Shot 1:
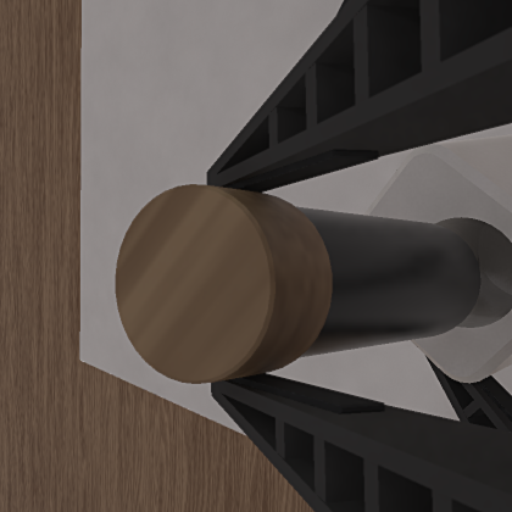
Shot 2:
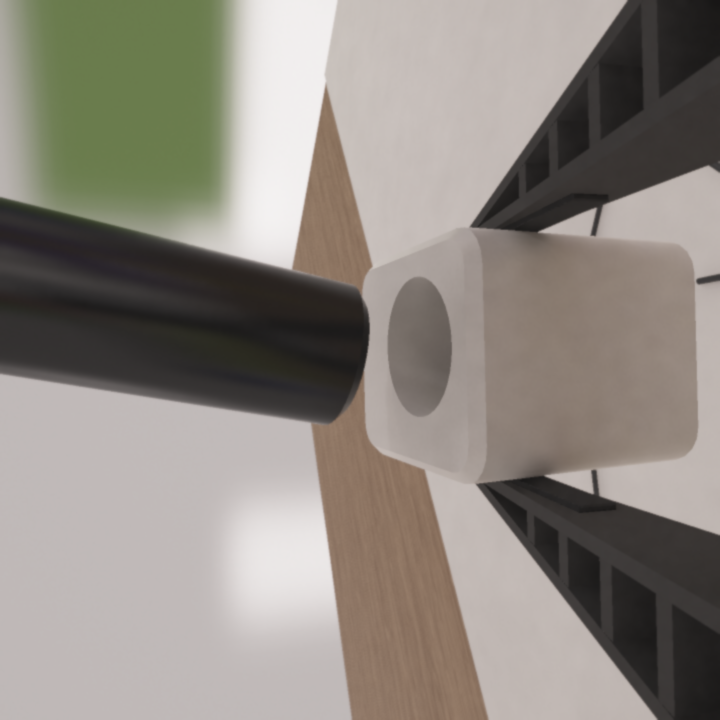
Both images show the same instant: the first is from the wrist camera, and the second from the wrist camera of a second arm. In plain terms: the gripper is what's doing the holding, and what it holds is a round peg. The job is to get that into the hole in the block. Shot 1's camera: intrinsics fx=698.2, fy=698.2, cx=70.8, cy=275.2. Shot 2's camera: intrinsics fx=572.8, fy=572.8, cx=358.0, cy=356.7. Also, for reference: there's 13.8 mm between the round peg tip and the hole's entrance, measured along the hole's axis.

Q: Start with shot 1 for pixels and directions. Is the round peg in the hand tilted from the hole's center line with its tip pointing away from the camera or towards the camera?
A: away

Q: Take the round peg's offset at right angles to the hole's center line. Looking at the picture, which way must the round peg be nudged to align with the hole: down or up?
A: Down

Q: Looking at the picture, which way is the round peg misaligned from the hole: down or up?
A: Up

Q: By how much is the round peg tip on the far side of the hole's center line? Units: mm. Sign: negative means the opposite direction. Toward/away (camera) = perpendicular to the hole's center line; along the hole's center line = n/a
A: 2.5

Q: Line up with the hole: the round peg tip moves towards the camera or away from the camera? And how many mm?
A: towards, 2.5 mm

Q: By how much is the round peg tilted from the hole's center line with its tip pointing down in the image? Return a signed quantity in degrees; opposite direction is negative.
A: 6.4
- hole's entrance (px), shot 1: (461, 273)
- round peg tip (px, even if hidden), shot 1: (420, 279)
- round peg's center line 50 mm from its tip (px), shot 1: (314, 281)
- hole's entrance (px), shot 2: (416, 347)
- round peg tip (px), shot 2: (345, 356)
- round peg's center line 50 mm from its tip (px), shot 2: (56, 297)
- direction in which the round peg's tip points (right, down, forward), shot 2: [0.92, 0.19, 0.34]
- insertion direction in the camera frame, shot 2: [0.93, -0.02, 0.36]
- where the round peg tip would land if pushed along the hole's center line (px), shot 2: (410, 354)
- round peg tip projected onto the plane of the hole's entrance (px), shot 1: (449, 270)

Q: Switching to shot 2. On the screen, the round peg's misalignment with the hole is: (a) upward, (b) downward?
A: (b) downward

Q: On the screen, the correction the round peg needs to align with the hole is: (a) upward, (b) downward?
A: (a) upward
